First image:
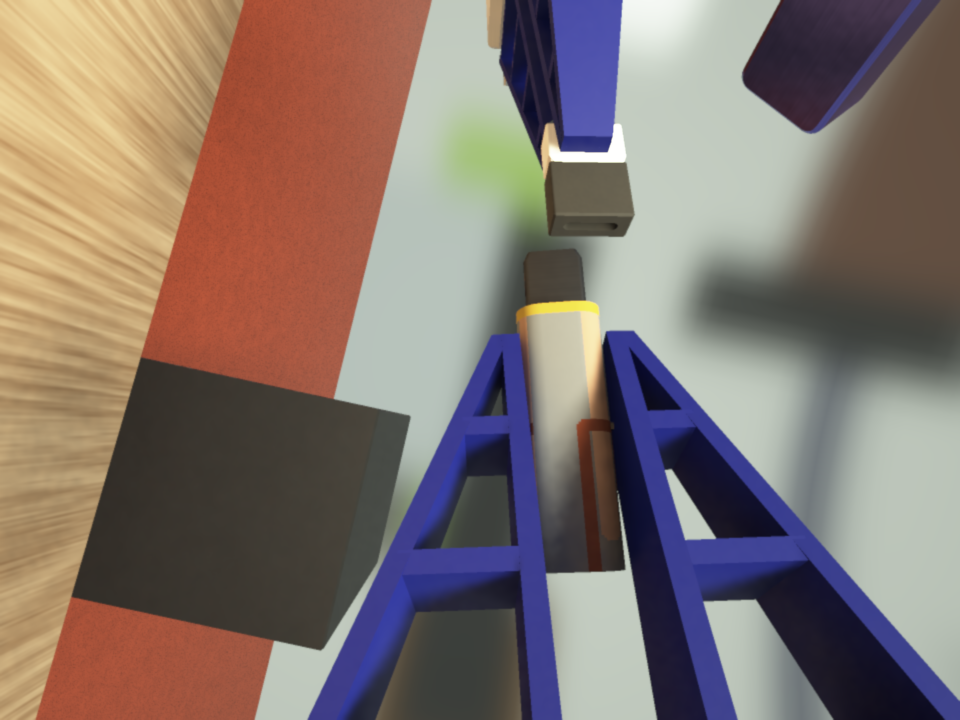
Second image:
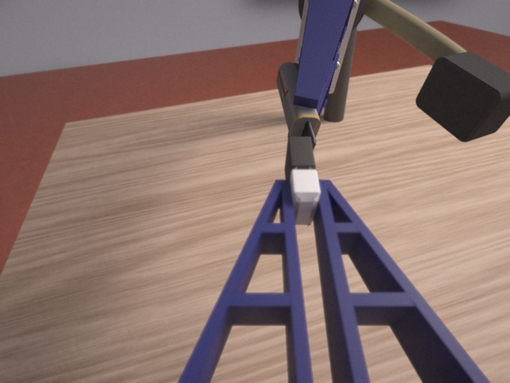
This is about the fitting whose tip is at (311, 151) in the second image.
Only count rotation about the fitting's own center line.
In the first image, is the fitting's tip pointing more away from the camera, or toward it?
Away

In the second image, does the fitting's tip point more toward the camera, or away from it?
Toward

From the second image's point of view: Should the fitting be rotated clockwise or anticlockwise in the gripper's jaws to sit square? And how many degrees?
Anticlockwise, 6 degrees

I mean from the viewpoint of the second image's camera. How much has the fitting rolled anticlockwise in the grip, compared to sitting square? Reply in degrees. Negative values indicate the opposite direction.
-6

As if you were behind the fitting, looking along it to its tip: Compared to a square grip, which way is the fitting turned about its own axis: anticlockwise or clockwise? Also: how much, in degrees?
Anticlockwise, 6 degrees
